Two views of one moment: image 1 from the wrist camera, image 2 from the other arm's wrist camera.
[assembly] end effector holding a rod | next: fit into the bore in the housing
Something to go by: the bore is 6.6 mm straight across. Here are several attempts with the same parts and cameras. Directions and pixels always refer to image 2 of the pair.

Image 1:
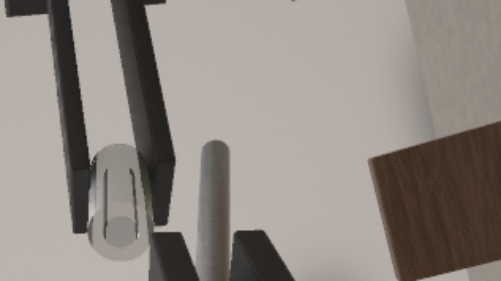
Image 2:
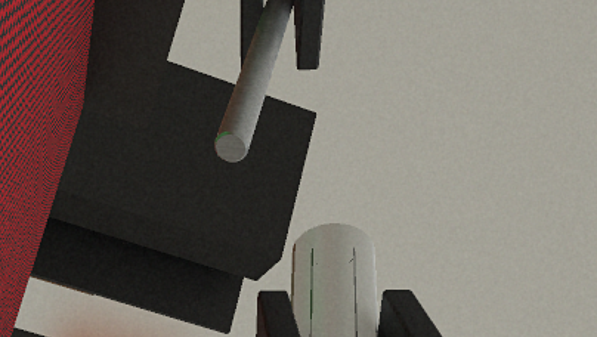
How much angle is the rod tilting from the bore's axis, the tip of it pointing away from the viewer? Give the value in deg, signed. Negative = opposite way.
-7.8
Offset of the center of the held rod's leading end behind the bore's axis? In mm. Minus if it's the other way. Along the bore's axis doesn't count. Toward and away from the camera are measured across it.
-17.1
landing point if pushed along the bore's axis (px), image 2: (229, 163)
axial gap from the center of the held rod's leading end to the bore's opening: 3.1 mm

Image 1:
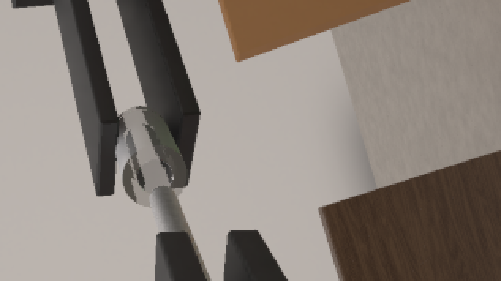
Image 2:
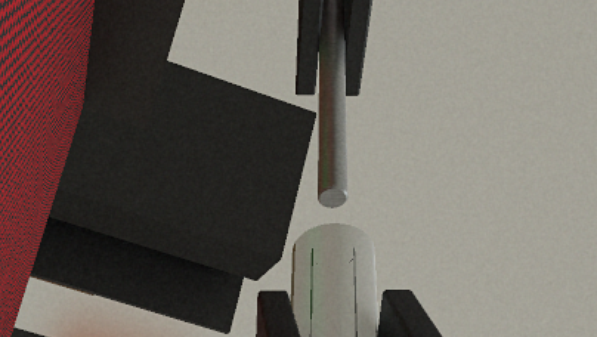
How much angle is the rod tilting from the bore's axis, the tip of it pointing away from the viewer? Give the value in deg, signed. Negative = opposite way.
0.0
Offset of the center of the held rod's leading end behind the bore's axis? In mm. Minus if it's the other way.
0.0
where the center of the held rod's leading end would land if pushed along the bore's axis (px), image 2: (333, 252)
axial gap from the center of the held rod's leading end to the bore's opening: 11.8 mm

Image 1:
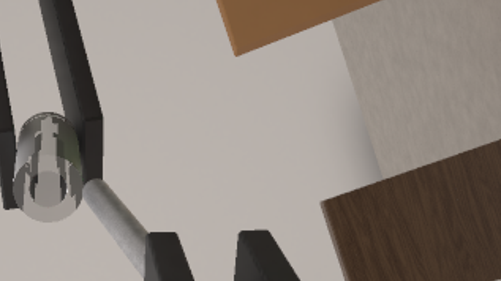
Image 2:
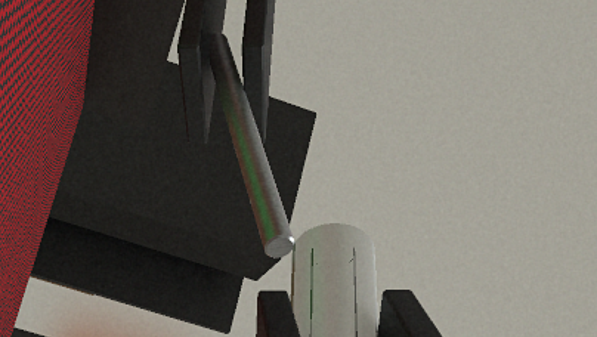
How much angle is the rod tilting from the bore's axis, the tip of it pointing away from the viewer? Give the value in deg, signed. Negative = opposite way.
-2.6
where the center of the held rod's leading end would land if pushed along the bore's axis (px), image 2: (279, 252)
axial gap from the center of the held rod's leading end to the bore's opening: 0.9 mm

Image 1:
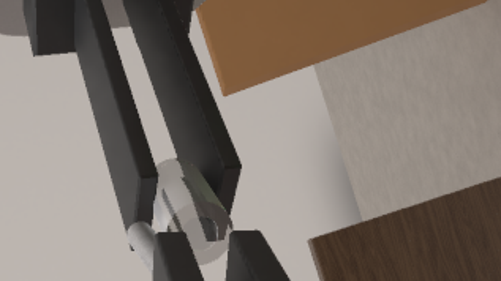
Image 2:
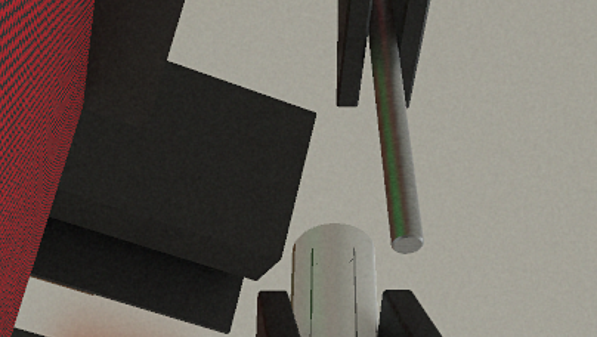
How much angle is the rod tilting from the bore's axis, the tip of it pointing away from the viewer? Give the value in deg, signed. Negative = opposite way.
7.4
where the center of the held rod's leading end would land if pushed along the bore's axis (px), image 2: (408, 251)
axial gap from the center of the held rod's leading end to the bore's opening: 1.2 mm

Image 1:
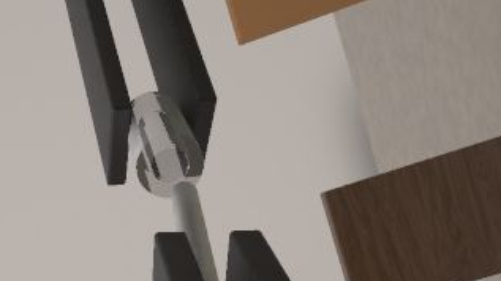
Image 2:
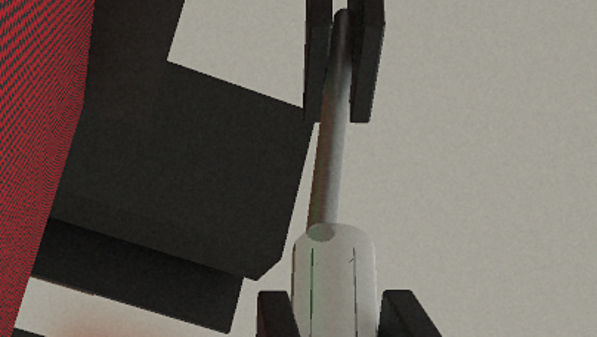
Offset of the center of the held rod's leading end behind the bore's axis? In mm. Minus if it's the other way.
2.7
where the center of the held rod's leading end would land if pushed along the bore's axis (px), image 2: (320, 264)
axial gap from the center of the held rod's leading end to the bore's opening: 6.8 mm

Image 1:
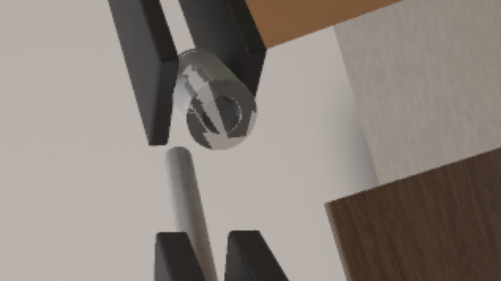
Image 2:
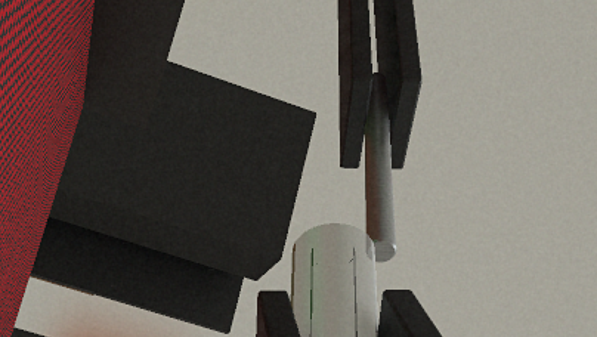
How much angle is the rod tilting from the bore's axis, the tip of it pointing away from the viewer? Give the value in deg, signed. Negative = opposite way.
-10.6
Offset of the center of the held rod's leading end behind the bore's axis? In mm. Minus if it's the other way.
6.8
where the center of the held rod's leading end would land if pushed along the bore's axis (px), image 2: (382, 278)
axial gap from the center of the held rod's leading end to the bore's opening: 5.8 mm
